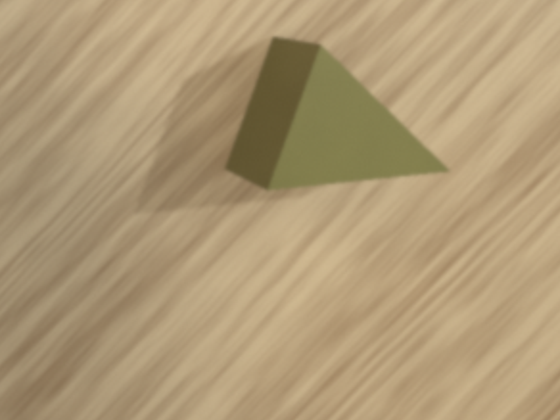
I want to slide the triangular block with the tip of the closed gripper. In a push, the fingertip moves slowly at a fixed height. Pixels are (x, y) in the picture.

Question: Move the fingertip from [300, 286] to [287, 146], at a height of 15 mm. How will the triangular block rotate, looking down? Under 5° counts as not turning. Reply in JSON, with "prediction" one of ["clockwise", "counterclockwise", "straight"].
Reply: {"prediction": "clockwise"}
